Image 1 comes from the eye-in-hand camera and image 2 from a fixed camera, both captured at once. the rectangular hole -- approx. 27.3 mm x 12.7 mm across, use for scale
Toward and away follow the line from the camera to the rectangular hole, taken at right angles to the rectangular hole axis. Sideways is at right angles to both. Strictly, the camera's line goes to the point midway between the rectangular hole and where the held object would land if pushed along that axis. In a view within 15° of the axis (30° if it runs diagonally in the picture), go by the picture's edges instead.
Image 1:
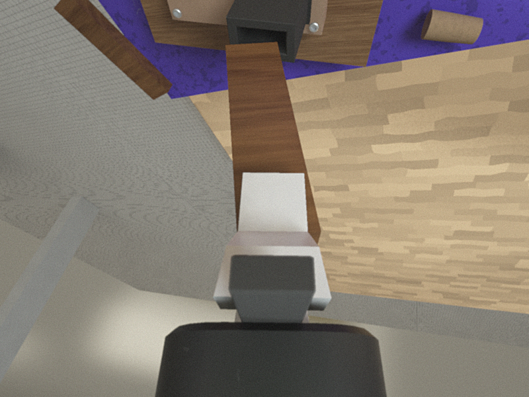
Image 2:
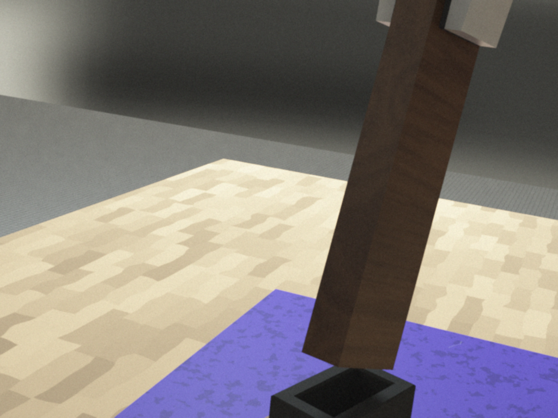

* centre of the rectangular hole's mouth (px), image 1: [261, 41]
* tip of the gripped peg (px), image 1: [251, 54]
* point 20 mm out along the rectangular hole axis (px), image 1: [252, 63]
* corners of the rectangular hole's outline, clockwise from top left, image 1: [236, 27], [285, 32], [285, 54], [238, 48]
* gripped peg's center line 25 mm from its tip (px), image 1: [256, 83]
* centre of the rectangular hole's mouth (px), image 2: [345, 389]
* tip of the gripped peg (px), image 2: [348, 361]
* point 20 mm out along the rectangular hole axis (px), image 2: [353, 324]
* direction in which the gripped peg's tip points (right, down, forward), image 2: [-0.26, 0.96, -0.02]
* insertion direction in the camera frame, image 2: [-0.09, 0.96, 0.27]
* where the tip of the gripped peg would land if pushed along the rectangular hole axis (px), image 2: [344, 394]
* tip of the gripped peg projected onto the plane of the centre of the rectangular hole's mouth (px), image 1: [256, 43]
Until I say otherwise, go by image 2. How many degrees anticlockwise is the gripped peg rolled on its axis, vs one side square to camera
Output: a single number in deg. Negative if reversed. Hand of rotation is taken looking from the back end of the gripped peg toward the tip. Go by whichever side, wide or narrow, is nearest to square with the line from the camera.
-33.0
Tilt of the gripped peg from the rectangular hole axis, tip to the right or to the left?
left
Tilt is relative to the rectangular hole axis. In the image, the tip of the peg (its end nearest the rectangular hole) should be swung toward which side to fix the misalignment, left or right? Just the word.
right
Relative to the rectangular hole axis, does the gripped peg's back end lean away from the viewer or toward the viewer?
away
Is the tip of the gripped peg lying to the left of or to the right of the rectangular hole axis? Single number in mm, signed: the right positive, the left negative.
-0.2
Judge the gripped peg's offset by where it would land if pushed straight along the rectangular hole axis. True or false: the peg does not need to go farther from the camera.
False
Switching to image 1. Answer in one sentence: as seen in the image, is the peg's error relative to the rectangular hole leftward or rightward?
Its error is leftward.
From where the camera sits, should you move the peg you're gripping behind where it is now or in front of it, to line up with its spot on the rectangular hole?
In front
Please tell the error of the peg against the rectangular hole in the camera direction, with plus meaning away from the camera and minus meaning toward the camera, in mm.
+2.6 mm
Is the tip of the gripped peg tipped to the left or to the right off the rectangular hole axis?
left
